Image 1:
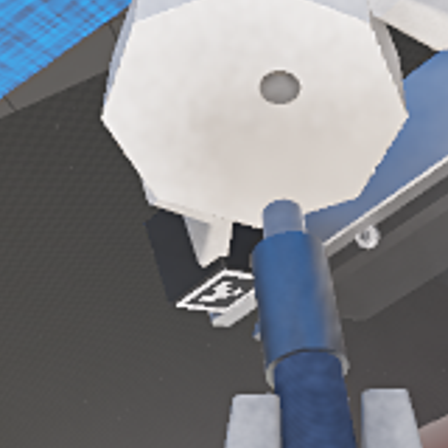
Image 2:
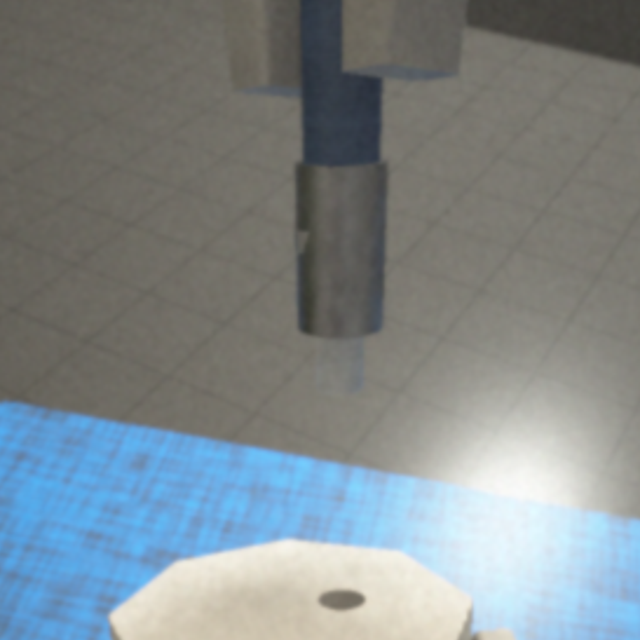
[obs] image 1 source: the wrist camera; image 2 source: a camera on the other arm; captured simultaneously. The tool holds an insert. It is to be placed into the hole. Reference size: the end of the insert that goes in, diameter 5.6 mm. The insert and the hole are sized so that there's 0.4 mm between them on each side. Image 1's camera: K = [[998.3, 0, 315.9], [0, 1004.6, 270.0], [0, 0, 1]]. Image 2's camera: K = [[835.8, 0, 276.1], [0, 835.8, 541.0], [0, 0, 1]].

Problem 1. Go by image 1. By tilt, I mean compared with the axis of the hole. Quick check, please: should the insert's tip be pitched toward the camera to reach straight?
No
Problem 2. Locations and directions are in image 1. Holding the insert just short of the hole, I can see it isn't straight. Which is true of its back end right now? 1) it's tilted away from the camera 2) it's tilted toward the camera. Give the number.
1
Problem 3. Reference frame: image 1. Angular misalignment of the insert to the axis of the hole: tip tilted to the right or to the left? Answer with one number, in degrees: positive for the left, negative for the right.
6
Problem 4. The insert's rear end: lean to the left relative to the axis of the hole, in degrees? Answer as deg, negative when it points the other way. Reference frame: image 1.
-6
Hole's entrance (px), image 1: [279, 87]
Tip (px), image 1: [281, 212]
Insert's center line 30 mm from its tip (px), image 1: [313, 410]
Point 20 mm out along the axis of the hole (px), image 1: [280, 175]
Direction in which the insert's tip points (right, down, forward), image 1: [-0.14, -0.78, 0.61]
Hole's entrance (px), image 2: [341, 599]
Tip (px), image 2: [339, 388]
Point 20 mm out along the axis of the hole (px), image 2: [338, 452]
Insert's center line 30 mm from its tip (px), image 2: [341, 105]
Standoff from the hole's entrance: 27.8 mm
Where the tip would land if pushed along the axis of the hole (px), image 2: [344, 598]
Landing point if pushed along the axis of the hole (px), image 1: [280, 85]
